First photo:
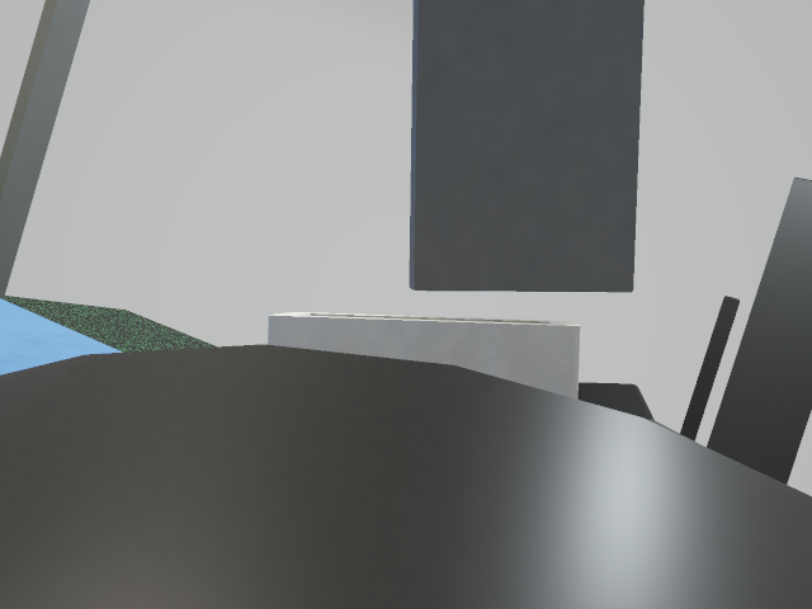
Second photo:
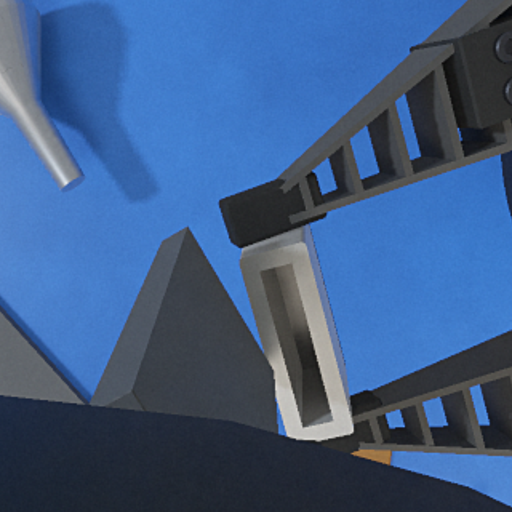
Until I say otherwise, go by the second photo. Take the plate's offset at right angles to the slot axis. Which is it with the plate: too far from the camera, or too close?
Too close to the camera, 7.0 mm.
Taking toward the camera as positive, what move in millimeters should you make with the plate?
-7.0 mm
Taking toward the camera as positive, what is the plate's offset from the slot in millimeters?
7.0 mm
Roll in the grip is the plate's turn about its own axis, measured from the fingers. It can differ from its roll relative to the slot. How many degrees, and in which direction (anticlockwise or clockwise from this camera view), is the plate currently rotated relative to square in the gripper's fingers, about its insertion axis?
30°, anticlockwise
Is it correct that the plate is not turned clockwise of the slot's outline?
Yes
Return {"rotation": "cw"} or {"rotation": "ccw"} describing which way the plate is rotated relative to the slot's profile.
{"rotation": "ccw"}
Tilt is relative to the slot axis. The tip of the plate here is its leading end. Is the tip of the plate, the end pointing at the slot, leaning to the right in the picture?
No
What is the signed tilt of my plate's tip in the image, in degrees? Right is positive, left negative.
-3°
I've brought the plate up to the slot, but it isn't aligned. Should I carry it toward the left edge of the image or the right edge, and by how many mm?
The right edge, 15.7 mm
